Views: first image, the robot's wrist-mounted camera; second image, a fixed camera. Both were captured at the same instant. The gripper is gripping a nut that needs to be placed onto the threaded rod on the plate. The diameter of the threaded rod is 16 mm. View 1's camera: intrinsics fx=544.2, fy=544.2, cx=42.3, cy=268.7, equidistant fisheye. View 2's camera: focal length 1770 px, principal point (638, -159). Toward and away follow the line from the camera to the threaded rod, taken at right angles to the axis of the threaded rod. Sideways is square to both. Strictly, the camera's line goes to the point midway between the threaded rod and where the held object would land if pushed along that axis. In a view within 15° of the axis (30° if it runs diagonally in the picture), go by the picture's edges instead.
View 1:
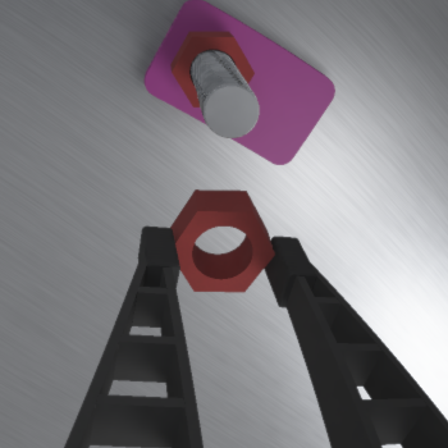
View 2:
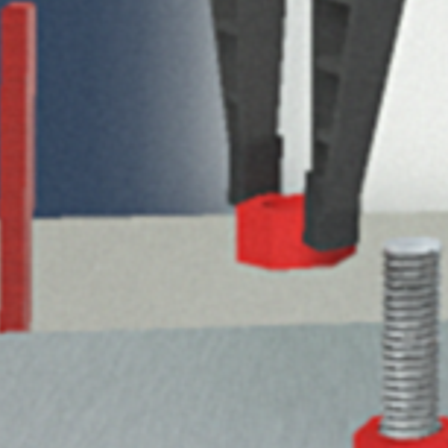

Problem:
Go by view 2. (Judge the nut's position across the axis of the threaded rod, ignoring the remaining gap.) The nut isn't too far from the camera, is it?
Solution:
No, it isn't.

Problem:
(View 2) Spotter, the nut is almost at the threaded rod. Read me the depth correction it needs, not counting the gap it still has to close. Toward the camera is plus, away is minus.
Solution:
-20 mm

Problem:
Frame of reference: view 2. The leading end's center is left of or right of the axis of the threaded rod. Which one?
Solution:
left

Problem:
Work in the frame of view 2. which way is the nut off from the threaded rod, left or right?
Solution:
left

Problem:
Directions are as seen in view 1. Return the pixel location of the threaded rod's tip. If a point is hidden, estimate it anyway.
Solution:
(231, 112)

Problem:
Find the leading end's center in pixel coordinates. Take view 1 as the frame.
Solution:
(218, 229)

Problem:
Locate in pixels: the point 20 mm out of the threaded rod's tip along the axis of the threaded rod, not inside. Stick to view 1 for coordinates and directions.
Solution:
(242, 137)

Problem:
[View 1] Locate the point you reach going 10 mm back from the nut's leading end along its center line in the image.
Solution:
(221, 246)

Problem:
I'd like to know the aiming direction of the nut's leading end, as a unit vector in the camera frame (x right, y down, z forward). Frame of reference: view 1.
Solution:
[0.19, -0.55, 0.81]

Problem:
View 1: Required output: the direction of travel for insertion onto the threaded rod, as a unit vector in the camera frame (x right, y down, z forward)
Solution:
[0.19, -0.55, 0.81]

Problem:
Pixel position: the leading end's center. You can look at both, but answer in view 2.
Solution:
(296, 258)

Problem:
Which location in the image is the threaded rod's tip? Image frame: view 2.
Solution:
(412, 242)

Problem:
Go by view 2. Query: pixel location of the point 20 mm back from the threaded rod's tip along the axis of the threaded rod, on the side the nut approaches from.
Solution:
(413, 165)

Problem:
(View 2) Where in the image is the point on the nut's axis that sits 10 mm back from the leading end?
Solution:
(296, 217)

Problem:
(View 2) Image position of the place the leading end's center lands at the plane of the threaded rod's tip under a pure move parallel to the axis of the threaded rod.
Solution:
(296, 263)

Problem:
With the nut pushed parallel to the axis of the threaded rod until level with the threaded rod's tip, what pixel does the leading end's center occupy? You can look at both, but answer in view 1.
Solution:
(218, 227)

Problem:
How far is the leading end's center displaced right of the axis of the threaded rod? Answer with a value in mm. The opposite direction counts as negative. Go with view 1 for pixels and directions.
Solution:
-13
